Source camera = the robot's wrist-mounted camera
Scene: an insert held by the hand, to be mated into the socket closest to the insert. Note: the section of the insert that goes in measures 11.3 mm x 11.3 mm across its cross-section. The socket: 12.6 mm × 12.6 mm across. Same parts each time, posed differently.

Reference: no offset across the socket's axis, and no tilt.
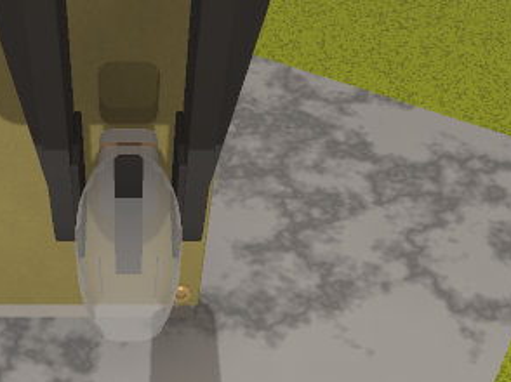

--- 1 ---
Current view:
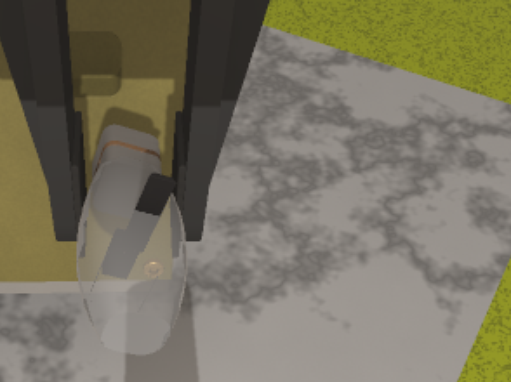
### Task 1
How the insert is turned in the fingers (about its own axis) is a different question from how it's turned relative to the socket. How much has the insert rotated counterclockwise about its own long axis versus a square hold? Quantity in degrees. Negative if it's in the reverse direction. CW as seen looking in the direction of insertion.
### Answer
-19

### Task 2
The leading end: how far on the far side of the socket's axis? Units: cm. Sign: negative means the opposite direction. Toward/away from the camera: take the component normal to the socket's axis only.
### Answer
+0.25

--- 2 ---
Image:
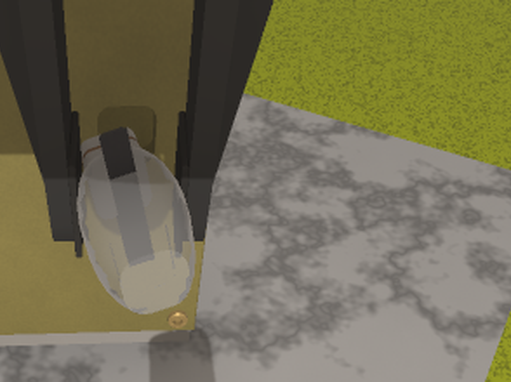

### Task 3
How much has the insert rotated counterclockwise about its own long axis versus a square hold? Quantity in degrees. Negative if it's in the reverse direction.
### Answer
+13

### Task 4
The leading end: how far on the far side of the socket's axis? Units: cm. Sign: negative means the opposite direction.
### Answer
-0.64

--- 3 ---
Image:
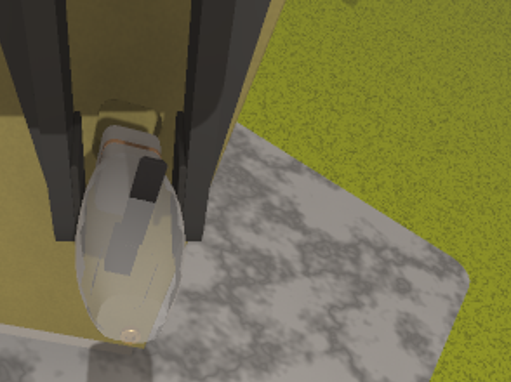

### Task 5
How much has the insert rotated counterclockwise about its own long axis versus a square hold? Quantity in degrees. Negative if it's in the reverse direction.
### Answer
-15

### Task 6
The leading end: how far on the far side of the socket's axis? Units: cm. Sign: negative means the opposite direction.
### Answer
0.00

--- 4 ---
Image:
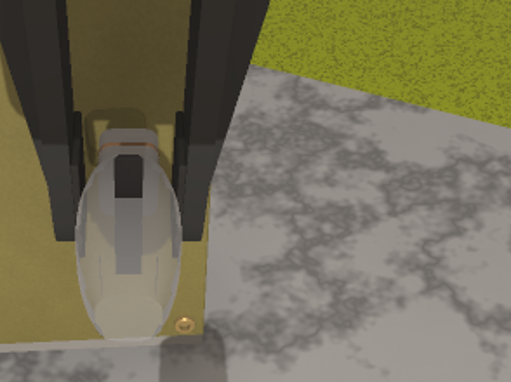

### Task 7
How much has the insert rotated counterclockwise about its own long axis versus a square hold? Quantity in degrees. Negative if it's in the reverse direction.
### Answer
0

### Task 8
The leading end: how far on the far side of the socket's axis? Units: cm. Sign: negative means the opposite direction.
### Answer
-0.38

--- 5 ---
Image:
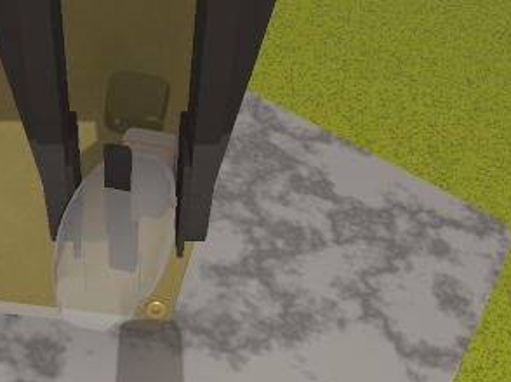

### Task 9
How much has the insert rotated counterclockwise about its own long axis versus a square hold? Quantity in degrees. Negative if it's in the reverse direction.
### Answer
0

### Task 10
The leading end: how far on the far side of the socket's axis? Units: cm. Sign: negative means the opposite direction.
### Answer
+0.07
